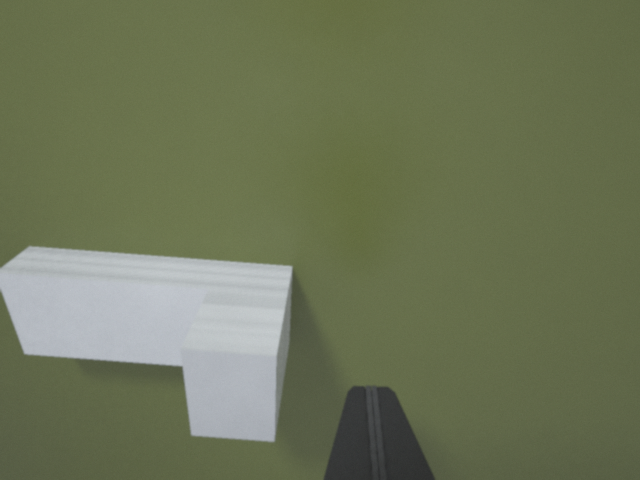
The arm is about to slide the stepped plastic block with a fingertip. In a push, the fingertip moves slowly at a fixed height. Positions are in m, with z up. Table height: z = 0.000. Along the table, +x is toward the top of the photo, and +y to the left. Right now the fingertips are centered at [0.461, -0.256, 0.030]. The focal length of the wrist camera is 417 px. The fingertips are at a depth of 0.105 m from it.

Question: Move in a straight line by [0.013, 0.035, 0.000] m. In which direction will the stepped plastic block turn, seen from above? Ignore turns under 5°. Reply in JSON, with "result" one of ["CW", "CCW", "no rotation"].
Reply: {"result": "CCW"}
